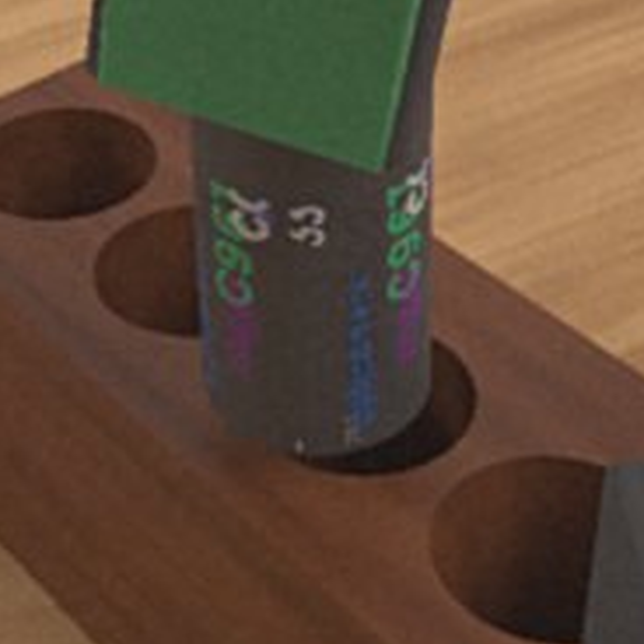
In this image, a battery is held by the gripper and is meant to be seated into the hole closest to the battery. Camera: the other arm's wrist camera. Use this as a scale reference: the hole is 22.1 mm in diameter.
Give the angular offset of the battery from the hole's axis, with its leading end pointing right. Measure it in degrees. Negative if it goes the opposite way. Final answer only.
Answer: 0.0
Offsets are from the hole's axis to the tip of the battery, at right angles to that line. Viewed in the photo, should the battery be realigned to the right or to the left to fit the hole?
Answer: Right
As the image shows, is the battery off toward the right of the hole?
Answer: No
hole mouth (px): [360, 393]
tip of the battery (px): [316, 378]
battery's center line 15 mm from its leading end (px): [313, 249]
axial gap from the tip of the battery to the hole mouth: 0.46 cm
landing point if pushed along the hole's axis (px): [317, 415]
